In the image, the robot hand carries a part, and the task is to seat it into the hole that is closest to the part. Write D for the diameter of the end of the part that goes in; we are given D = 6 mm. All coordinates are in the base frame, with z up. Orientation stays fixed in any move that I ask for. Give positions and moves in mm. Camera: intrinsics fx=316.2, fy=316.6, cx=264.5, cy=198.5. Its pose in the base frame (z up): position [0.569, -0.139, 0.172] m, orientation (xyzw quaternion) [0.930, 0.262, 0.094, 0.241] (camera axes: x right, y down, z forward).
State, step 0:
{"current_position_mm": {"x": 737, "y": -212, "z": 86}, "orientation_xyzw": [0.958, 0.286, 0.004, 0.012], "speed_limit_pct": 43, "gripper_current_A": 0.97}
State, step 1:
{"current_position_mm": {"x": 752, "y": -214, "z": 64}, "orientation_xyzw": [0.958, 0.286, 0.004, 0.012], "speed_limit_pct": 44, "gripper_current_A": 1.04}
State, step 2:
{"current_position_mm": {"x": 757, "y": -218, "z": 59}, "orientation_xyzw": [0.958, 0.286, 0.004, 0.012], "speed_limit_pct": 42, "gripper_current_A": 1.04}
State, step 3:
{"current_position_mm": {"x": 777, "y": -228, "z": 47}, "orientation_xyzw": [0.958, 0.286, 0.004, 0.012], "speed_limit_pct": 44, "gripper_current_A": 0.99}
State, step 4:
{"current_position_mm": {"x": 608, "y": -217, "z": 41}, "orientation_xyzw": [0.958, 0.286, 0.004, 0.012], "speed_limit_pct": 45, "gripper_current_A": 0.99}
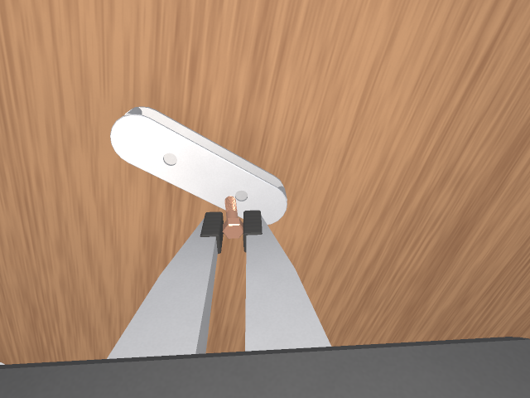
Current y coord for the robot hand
-217 mm

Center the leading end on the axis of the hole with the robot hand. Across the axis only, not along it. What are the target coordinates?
{"x": 614, "y": -216, "z": 41}

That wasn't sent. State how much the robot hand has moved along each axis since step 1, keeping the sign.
{"x": -144, "y": -3, "z": -23}
